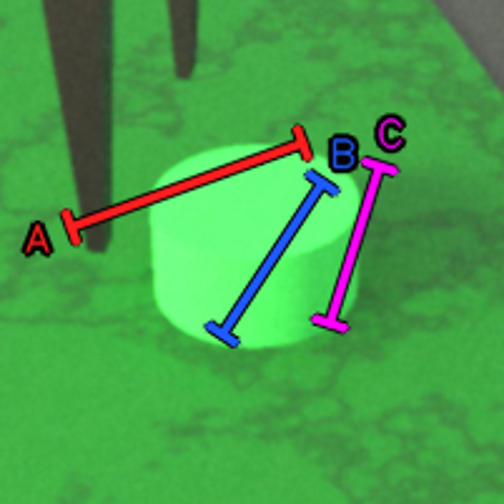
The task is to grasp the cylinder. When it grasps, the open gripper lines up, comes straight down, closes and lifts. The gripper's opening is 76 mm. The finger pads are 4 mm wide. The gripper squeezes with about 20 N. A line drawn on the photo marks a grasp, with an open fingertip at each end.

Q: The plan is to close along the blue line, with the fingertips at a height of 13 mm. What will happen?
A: It's held firmly, and lifts cleanly.
